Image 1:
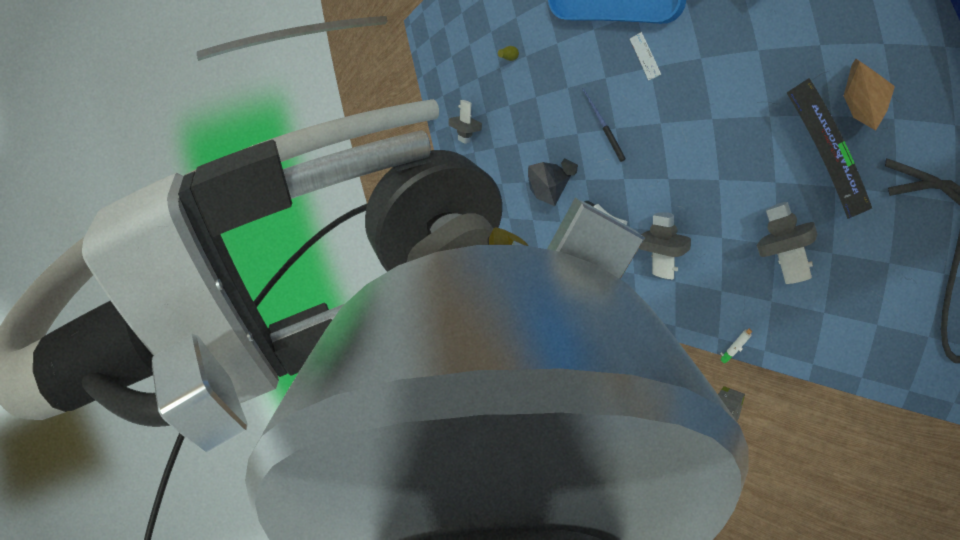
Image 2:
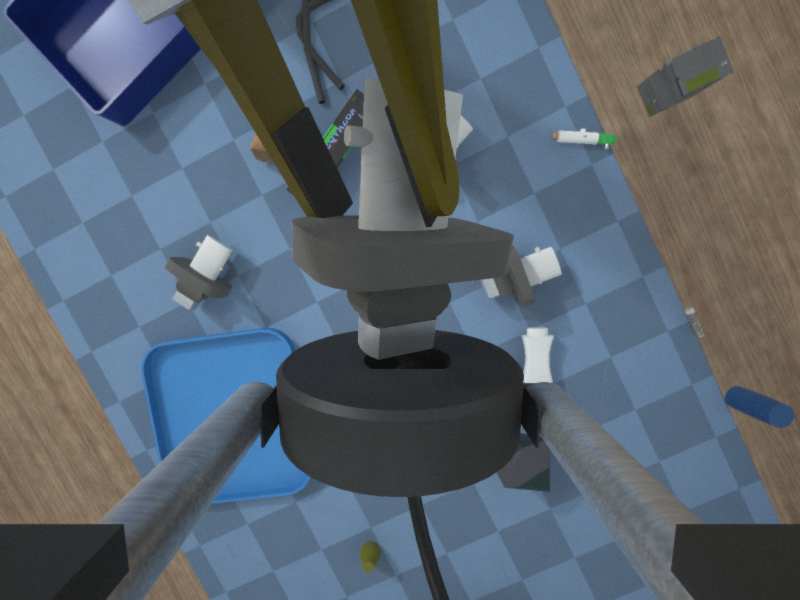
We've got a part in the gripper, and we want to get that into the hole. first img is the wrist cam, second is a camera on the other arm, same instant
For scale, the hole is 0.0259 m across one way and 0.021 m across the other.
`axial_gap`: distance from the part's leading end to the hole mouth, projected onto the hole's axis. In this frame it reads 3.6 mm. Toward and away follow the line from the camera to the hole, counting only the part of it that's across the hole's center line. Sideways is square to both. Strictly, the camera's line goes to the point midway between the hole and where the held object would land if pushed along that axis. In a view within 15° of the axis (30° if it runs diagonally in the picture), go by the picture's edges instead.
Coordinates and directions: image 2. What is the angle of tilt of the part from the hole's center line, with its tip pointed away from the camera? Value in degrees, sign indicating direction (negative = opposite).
9
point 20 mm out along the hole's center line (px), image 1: (461, 257)
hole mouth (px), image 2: (407, 359)
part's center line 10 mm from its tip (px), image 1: (456, 244)
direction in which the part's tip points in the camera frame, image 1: [-0.36, -0.68, 0.64]
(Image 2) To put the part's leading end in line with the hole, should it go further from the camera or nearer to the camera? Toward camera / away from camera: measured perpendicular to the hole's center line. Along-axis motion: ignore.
nearer
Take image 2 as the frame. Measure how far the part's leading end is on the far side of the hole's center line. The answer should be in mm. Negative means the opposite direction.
2
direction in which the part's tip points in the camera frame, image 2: [-0.08, 0.94, 0.34]
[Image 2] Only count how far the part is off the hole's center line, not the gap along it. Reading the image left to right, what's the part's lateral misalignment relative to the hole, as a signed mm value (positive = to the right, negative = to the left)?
-4 mm
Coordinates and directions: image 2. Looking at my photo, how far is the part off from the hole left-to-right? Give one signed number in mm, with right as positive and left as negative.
-4 mm
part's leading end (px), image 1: (450, 231)
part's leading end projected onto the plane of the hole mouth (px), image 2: (395, 356)
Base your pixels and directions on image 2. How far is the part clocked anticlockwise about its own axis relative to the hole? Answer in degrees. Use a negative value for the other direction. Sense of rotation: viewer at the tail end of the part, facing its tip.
31
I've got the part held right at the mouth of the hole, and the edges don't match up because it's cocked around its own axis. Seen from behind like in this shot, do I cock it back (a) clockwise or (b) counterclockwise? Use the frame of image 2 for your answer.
a
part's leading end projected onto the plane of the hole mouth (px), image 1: (446, 227)
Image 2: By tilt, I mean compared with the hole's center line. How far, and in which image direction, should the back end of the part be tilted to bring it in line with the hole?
5° to the left
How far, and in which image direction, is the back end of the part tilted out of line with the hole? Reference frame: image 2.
5° to the right
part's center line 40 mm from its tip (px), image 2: (406, 209)
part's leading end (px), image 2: (395, 344)
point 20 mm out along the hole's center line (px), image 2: (407, 292)
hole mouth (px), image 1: (442, 234)
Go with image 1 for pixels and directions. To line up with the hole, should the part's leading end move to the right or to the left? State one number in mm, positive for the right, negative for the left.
-4
